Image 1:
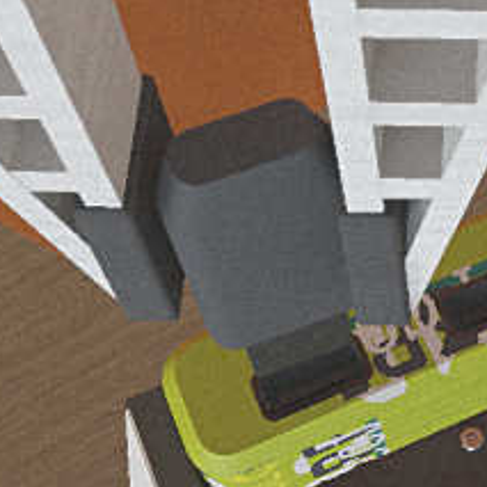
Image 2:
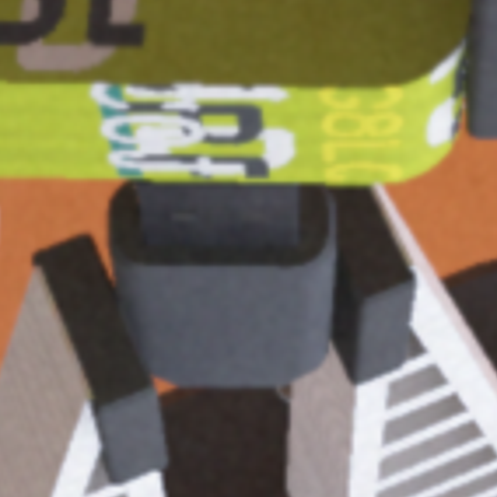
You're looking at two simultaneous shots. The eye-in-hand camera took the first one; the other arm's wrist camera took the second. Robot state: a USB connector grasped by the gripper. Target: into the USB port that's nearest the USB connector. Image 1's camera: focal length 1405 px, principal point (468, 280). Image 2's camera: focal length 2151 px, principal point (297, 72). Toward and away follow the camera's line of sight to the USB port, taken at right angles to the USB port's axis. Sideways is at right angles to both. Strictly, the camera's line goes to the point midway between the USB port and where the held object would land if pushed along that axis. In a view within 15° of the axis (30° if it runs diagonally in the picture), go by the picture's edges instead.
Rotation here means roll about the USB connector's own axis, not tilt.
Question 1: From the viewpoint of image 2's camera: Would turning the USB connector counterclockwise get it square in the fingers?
yes
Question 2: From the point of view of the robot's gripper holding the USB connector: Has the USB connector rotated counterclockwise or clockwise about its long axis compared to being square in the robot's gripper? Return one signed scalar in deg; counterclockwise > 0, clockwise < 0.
24
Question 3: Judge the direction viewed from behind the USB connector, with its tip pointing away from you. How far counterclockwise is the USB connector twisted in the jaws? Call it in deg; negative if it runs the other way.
24
